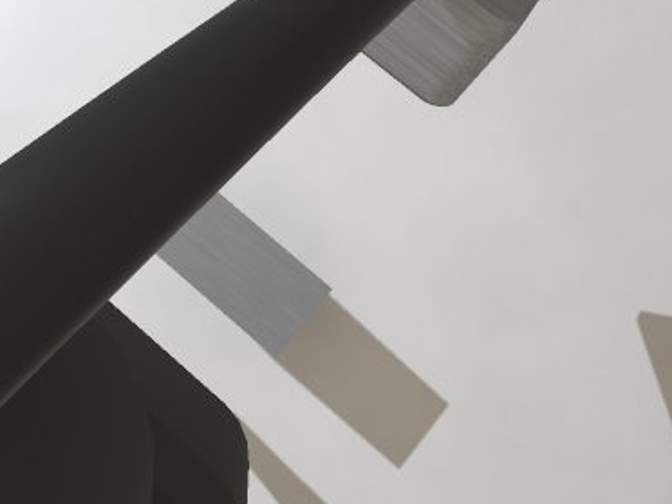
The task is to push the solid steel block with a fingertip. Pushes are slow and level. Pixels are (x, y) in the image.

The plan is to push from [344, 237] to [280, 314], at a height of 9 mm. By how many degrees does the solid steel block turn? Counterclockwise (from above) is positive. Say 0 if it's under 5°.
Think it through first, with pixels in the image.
In the image, it goes mostly down.
The center of mass is at [239, 266].
The push's line passes right of the center of mass.
Pushing down, right of the center of mass, turns it clockwise.
Answer: -33
